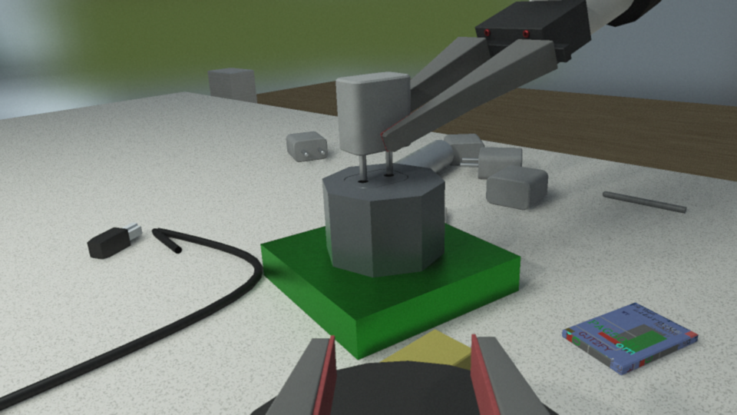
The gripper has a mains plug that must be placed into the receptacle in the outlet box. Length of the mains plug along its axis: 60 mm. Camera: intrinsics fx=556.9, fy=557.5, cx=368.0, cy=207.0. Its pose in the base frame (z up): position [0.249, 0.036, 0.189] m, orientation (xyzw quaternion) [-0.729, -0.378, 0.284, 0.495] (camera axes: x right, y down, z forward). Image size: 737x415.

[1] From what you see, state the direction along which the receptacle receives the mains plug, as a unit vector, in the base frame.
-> [0.00, 0.00, -1.00]
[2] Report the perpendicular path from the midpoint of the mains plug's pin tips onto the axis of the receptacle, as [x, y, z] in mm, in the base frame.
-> [-0.4, -0.1, 0.0]
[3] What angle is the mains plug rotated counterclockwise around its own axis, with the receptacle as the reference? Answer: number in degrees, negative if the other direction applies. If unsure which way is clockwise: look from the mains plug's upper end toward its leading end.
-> 0
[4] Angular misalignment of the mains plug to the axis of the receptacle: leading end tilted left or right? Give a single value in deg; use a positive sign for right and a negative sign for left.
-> 0
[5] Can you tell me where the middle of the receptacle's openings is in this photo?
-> (376, 178)
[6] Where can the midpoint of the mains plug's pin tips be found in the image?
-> (376, 176)
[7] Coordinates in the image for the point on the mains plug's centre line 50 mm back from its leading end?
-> (373, 93)
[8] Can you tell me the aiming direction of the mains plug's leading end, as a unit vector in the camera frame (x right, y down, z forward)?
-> [0.04, 0.94, 0.35]
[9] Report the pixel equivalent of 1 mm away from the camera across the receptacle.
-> 0.5
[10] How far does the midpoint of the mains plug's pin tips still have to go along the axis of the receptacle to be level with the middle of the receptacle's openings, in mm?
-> 1 mm
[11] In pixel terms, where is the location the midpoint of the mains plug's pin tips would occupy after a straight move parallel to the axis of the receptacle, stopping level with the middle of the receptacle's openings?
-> (376, 178)
